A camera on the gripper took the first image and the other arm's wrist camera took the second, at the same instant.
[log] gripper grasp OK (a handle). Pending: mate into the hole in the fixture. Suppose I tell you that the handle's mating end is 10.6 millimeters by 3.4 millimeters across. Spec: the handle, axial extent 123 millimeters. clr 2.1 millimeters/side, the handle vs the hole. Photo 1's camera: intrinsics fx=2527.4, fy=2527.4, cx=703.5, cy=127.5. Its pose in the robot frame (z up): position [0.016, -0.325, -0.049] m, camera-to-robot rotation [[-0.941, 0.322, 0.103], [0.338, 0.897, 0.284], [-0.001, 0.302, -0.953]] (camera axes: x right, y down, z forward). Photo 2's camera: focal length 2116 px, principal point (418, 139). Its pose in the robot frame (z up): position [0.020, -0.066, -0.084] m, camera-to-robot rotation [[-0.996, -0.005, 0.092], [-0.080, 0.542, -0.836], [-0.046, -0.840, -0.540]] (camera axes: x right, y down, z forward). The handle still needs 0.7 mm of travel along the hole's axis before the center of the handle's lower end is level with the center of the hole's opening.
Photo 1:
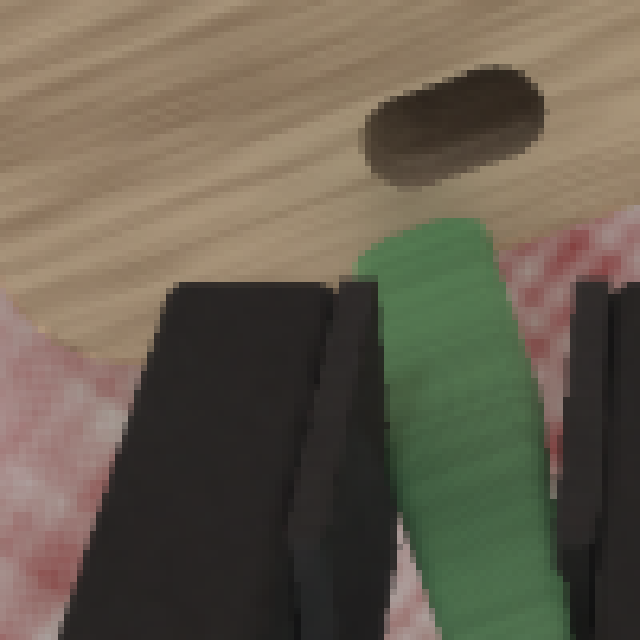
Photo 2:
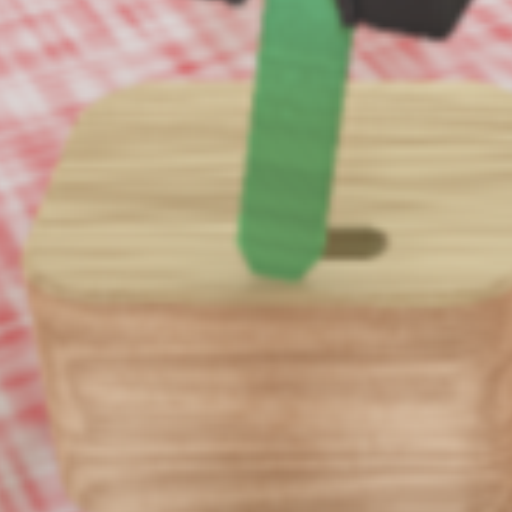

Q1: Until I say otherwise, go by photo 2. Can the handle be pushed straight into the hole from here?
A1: Not yet. Swing the handle's tail end 11 degrees left, pivoting on its leading end. Twist it 2 degrees counterclockwise, as seen from its tail end. Move the handle 7 mm right and 6 mm away from the camera. Then slide it straight in.

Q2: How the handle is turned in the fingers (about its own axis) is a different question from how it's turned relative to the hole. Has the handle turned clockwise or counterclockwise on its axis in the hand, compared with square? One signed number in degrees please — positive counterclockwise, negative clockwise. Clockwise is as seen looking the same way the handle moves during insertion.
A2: 18
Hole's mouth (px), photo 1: (453, 127)
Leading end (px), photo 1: (418, 239)
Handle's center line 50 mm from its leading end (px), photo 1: (470, 470)
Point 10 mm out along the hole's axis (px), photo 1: (439, 168)
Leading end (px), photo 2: (275, 273)
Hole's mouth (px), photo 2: (330, 243)
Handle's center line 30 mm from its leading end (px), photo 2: (303, 61)
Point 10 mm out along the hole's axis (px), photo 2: (324, 175)
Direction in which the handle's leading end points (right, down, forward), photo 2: [-0.14, 0.83, 0.54]
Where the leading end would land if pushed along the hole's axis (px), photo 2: (276, 278)
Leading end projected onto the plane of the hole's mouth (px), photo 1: (419, 236)
